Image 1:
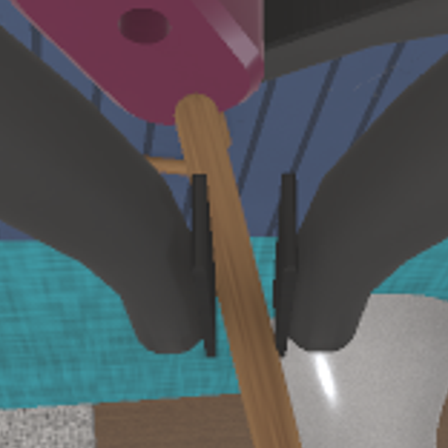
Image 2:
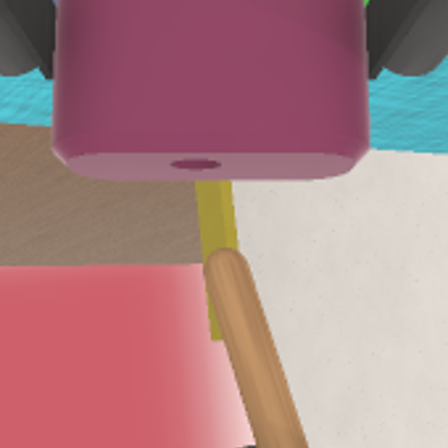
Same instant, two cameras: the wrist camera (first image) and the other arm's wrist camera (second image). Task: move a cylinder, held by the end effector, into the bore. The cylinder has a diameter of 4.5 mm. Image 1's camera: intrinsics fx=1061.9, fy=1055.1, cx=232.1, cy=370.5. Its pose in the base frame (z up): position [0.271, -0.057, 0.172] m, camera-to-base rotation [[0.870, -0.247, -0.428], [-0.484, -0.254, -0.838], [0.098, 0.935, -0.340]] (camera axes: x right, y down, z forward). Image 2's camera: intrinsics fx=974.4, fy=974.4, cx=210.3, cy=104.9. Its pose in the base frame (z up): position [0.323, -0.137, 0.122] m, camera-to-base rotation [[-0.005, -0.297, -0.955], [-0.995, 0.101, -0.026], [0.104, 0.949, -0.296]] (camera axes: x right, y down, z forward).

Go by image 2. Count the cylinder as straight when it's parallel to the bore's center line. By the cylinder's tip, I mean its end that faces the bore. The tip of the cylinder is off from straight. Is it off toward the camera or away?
away
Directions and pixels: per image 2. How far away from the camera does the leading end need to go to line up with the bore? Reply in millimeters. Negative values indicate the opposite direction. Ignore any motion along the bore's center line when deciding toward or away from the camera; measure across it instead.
+5
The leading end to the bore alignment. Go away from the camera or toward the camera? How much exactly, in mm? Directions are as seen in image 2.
away, 5 mm
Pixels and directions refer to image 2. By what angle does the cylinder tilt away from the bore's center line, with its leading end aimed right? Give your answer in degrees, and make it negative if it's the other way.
-17
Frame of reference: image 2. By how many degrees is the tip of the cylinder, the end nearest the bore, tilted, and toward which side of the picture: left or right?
17° to the left
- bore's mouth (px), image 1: [144, 26]
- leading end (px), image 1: [191, 96]
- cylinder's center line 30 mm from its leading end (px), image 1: [259, 373]
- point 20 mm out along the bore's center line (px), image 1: [138, 183]
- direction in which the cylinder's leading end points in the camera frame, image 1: [-0.23, -0.96, 0.18]
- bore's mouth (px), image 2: [195, 164]
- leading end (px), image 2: [219, 249]
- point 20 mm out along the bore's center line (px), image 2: [195, 361]
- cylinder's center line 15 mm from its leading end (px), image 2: [268, 401]
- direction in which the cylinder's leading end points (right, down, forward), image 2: [-0.30, -0.90, 0.33]
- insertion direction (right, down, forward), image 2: [0.00, -0.97, 0.25]
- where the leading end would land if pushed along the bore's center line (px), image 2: [219, 155]
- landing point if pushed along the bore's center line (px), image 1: [192, 25]
